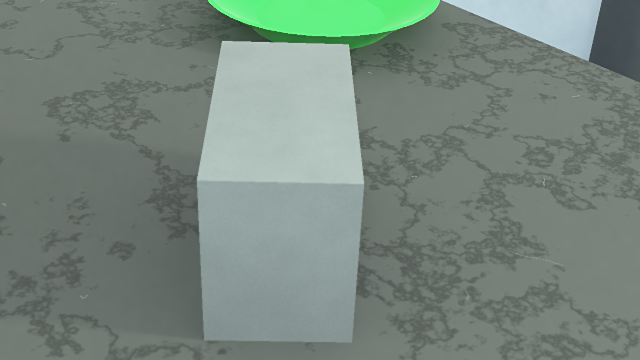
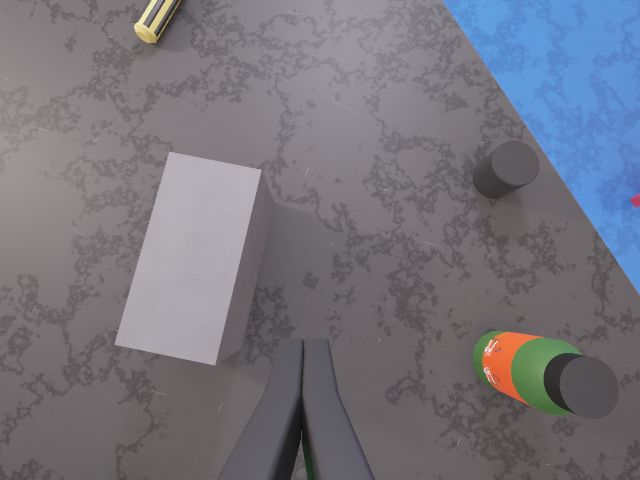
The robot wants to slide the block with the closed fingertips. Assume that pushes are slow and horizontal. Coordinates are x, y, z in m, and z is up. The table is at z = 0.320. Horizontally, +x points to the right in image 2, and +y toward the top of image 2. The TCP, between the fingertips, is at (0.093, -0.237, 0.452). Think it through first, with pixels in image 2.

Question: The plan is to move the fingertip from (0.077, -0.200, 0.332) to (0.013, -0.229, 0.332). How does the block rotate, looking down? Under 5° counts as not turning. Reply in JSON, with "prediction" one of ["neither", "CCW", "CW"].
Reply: Center of mass: (209, 260)
Path: (284, 275) to (187, 319)
Looking along the push, its line passes 0.026 m left of the center of mass.
Pushing on the left turns it clockwise.
Answer: {"prediction": "CW"}
